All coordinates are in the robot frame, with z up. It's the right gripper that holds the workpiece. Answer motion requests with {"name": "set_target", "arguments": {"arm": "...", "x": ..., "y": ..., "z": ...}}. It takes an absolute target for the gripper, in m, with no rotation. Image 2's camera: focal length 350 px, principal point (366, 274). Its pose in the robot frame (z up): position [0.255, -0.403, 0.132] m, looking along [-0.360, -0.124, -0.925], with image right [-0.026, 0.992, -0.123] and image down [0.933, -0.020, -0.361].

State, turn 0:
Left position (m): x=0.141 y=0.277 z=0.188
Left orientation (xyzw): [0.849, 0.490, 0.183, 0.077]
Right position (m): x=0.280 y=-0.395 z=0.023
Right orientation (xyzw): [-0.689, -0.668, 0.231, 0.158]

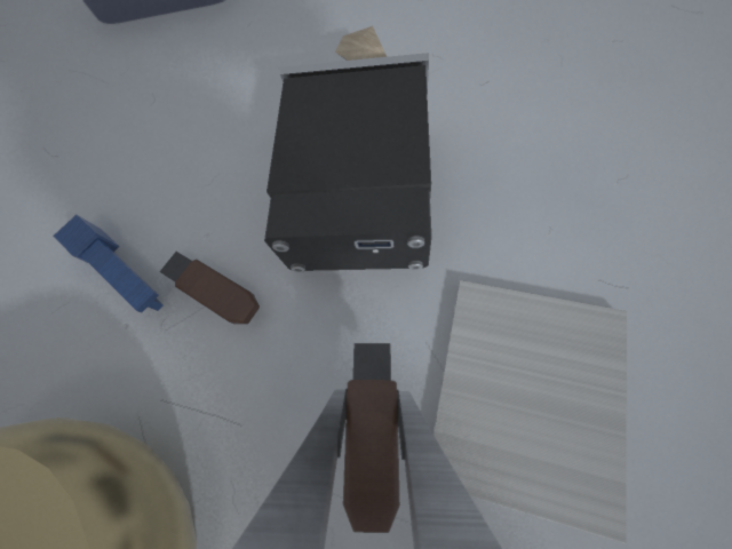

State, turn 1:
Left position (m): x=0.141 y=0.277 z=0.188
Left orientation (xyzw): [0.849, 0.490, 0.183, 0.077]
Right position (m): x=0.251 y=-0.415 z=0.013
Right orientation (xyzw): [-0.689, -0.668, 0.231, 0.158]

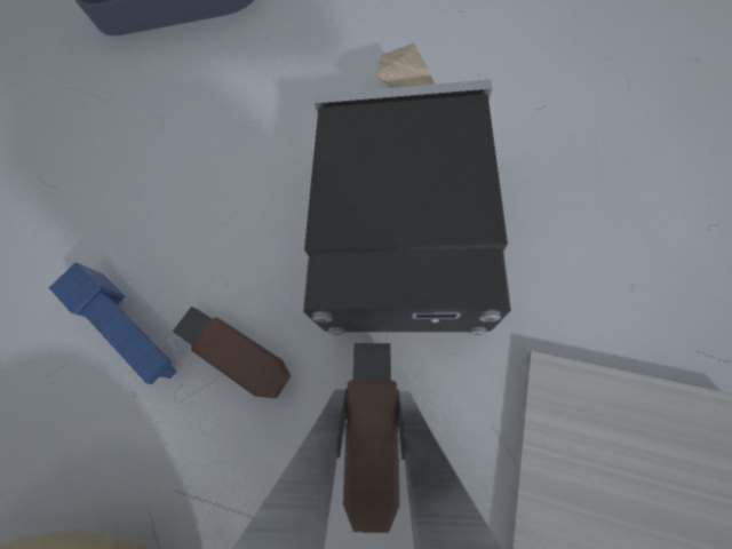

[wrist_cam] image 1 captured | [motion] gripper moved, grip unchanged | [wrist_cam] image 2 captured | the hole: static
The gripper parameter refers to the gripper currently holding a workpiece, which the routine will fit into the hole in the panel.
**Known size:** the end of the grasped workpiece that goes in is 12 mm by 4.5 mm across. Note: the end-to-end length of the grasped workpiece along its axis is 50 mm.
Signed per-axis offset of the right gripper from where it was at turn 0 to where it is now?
x=-0.029 y=-0.020 z=-0.010
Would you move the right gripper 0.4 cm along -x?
{"name": "set_target", "arguments": {"arm": "right", "x": 0.247, "y": -0.415, "z": 0.013}}
